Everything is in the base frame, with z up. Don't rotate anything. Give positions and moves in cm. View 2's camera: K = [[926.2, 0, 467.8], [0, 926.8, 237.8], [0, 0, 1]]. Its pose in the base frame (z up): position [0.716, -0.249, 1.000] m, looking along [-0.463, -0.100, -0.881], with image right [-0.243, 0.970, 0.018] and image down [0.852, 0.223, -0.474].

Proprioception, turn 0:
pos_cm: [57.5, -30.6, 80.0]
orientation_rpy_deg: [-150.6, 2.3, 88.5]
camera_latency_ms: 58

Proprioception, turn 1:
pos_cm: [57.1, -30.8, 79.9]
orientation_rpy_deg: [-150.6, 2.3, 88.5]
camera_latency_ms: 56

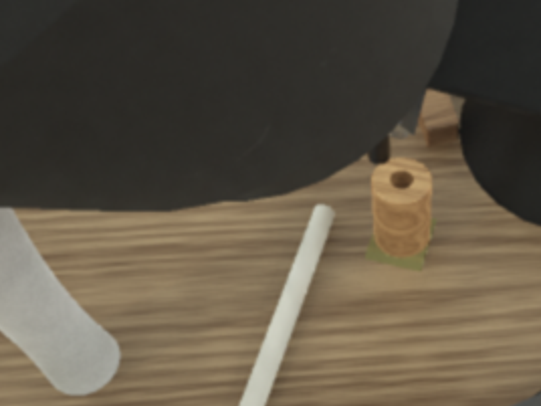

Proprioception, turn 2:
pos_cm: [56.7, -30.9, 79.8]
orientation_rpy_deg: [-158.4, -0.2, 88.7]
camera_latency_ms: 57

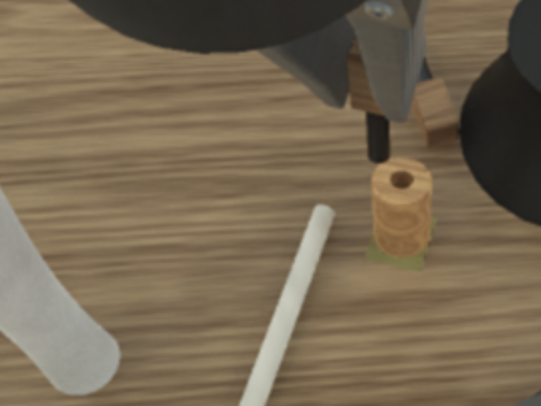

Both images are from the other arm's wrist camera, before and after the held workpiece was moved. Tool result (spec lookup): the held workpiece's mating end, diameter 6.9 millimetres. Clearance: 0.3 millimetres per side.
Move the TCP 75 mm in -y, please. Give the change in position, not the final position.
[0.0, -7.5, 0.0]

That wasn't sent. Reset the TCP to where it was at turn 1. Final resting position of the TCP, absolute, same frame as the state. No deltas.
[57.1, -30.8, 79.9]
